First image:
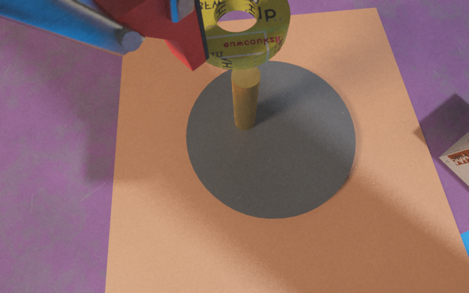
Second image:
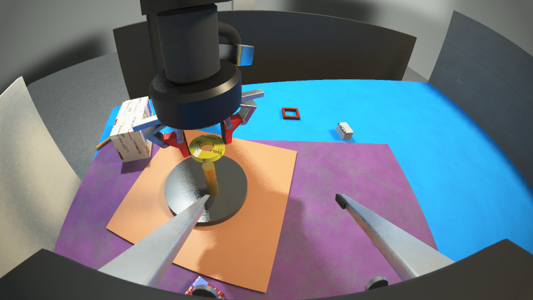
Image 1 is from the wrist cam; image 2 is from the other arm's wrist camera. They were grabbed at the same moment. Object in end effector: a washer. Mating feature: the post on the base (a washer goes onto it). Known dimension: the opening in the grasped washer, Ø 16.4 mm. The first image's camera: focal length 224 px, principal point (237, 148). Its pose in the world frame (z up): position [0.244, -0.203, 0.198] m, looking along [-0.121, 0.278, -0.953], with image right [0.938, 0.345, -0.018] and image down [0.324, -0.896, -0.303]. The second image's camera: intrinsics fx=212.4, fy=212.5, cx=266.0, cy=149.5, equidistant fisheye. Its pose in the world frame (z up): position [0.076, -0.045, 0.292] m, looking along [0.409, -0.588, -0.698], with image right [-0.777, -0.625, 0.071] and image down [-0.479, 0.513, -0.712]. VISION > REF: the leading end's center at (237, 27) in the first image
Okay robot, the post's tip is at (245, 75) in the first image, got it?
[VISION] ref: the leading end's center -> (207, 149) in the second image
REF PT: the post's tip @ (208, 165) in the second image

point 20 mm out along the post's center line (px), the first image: (246, 46)
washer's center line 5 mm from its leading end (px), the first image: (236, 16)
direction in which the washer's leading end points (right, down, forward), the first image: [0.04, 0.27, 0.96]
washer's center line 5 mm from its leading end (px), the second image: (206, 146)
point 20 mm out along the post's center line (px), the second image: (205, 154)
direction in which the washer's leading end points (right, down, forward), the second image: [-0.10, 0.73, 0.68]
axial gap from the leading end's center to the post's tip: 29.0 mm
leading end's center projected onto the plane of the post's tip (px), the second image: (210, 167)
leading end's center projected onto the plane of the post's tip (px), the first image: (238, 73)

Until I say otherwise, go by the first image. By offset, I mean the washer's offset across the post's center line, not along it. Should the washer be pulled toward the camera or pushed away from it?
pulled

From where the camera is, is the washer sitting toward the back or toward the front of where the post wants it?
back

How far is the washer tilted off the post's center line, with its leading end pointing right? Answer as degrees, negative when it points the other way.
1.1

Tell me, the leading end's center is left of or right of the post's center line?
left

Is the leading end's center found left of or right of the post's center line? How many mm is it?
left, 3.9 mm

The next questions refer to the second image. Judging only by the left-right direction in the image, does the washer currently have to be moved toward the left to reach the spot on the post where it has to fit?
Yes

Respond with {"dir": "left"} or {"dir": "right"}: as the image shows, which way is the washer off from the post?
{"dir": "right"}
